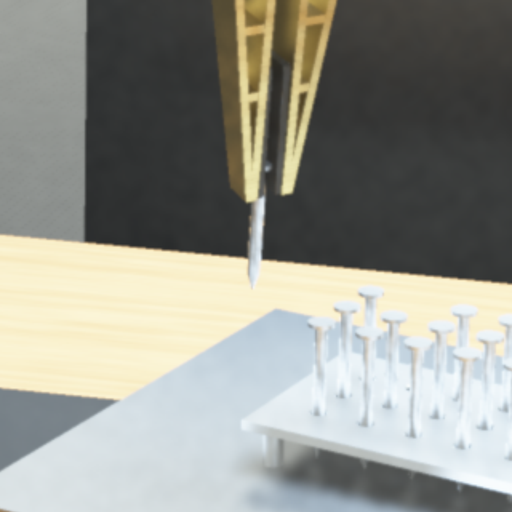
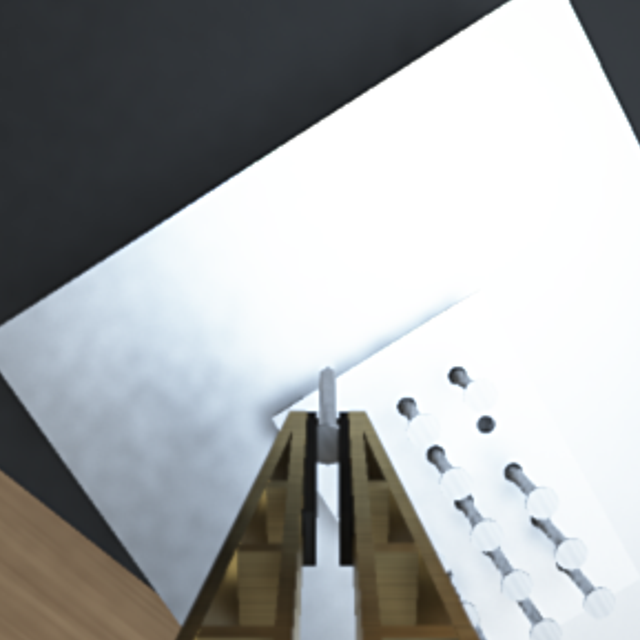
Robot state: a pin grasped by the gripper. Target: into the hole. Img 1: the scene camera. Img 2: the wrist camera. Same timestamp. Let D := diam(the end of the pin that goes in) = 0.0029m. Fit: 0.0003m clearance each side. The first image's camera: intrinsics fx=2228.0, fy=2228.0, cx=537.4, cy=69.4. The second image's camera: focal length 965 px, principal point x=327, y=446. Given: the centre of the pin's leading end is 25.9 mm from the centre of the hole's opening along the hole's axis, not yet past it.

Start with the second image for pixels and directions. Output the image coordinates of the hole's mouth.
x=485, y=424
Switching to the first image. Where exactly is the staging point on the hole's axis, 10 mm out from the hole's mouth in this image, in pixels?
x=414, y=349
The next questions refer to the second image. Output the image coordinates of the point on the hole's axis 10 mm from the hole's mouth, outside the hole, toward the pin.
x=496, y=435
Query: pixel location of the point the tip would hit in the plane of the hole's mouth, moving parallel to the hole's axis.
x=319, y=346
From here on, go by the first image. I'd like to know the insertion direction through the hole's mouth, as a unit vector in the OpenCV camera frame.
[-0.06, 0.97, 0.24]
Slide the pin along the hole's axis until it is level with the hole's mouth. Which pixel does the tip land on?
x=249, y=390
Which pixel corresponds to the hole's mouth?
x=413, y=388
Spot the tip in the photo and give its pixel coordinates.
x=252, y=288
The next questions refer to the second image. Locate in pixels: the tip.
x=327, y=366
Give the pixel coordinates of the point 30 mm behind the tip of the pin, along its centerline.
x=327, y=433
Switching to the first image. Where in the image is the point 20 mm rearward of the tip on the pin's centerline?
x=257, y=215
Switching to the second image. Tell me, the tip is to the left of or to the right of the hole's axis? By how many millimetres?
Left, 36 mm
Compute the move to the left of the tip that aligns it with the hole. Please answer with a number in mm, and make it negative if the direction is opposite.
-36
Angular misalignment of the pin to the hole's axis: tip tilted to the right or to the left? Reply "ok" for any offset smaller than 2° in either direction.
Right
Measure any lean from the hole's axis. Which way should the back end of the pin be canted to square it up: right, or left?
It should be canted right.
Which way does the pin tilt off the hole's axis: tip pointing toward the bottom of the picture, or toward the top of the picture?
Up
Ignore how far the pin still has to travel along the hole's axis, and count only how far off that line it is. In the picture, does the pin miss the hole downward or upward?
It misses upward in the picture.
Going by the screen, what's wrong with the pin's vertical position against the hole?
It's high
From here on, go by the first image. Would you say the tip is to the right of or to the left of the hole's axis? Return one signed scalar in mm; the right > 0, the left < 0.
-40
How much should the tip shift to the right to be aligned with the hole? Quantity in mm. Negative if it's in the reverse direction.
40
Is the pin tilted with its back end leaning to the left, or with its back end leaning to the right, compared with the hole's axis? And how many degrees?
Right, 2.3°
